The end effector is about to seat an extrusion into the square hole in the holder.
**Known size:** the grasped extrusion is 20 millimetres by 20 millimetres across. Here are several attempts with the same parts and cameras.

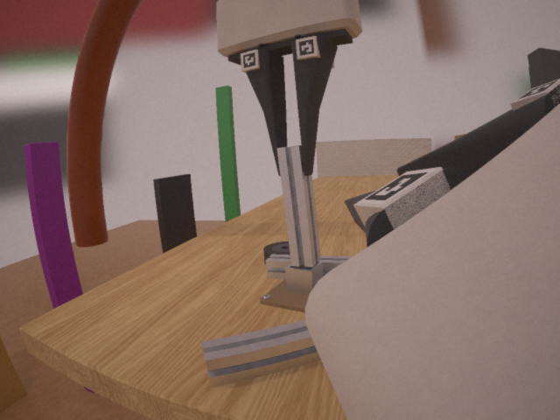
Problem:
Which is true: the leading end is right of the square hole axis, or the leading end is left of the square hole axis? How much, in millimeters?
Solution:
Right, 2.1 mm

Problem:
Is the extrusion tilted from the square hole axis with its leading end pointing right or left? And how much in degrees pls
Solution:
Right, 4 degrees

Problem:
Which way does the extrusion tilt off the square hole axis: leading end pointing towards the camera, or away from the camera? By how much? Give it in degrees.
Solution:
Towards, 2 degrees

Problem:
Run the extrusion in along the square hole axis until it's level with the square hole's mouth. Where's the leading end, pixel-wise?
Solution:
(306, 264)

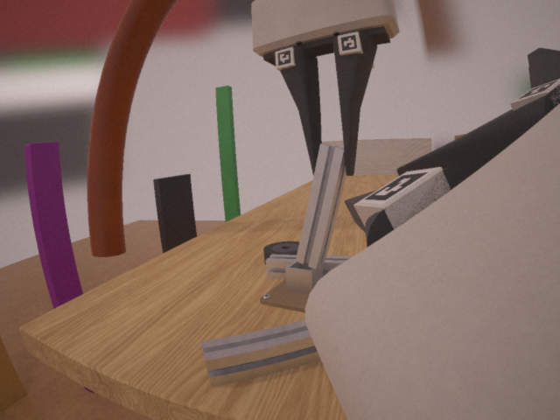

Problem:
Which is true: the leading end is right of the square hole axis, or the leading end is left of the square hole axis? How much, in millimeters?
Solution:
Right, 5.5 mm

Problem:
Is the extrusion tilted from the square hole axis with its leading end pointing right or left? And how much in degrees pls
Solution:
Left, 14 degrees

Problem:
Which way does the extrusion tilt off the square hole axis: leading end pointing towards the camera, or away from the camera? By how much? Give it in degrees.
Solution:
Away, 6 degrees

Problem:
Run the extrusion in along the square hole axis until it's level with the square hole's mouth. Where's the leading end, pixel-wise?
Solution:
(310, 264)

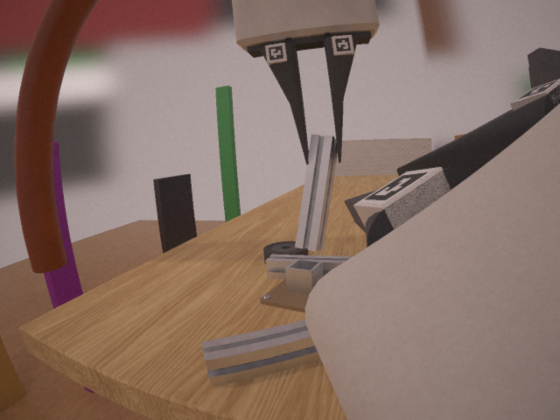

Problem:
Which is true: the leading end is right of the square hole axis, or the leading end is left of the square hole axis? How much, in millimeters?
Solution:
Right, 5.1 mm

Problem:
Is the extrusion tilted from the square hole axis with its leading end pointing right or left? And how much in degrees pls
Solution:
Left, 11 degrees

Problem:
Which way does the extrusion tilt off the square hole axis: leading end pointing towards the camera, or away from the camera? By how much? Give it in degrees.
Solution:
Towards, 7 degrees

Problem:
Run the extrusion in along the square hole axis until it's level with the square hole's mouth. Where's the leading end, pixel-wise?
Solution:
(309, 260)

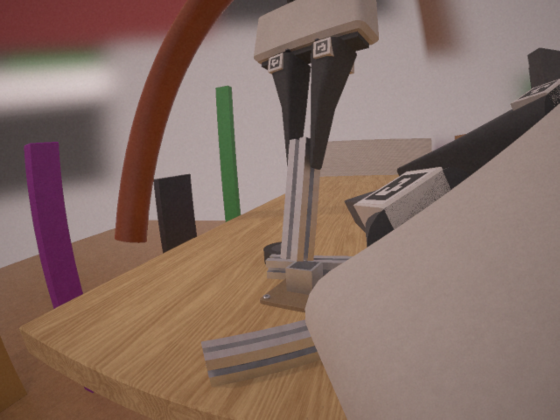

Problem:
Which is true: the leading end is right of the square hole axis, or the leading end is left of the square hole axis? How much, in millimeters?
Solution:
Left, 6.2 mm

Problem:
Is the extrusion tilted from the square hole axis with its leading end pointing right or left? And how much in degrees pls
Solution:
Left, 8 degrees

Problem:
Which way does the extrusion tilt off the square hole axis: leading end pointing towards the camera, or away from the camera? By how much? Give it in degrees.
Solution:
Towards, 13 degrees

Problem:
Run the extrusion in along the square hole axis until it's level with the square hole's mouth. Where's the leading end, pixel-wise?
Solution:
(297, 269)

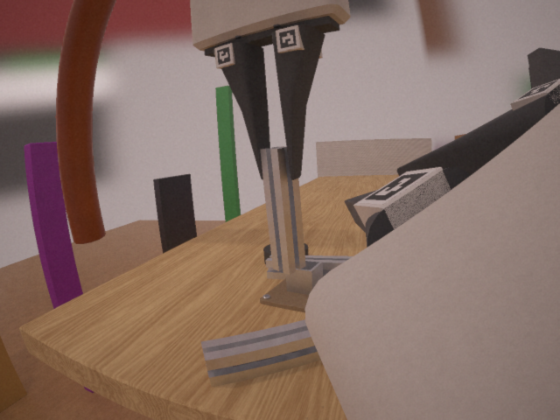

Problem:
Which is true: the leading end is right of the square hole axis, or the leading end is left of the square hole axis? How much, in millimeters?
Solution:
Left, 13.1 mm

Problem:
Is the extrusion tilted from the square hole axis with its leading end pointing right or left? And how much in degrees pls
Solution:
Right, 2 degrees

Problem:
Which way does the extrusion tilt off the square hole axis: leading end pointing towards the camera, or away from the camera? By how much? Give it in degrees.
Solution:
Away, 5 degrees

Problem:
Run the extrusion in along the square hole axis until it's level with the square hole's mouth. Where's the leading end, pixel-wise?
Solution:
(289, 269)

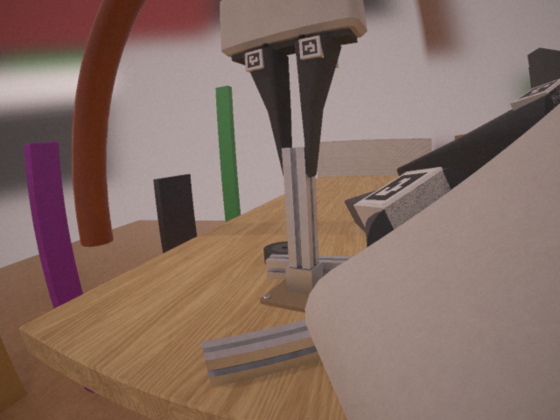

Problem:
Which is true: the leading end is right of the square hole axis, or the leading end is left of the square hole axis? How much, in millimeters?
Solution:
0.0 mm

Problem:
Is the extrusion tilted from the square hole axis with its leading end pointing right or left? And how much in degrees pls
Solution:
0 degrees

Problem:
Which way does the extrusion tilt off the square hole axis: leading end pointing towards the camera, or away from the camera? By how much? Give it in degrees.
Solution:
0 degrees

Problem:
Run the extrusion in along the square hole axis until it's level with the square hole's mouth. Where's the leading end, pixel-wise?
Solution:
(304, 264)

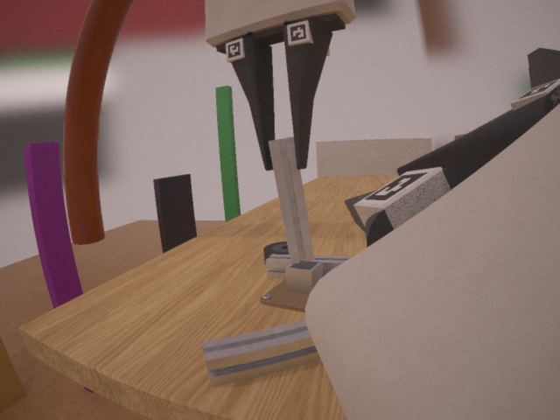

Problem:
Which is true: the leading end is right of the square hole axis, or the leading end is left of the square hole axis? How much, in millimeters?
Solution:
Left, 2.2 mm

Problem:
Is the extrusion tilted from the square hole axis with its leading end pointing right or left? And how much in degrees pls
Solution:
Right, 6 degrees

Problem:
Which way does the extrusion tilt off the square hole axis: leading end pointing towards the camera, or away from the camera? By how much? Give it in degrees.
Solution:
Away, 6 degrees

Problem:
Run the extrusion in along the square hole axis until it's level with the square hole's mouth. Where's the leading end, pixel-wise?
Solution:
(302, 266)

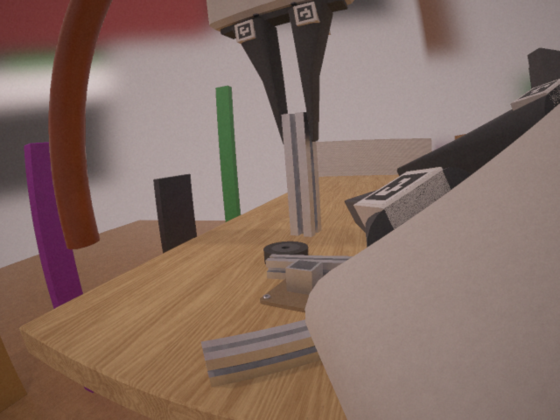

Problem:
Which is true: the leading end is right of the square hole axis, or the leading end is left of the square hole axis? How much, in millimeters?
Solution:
Right, 3.1 mm

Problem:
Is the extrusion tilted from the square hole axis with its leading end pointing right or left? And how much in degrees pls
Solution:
Right, 1 degree

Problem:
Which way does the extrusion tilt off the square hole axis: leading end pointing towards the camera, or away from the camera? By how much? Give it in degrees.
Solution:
Away, 2 degrees

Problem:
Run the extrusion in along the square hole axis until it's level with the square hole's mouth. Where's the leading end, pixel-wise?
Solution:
(307, 263)
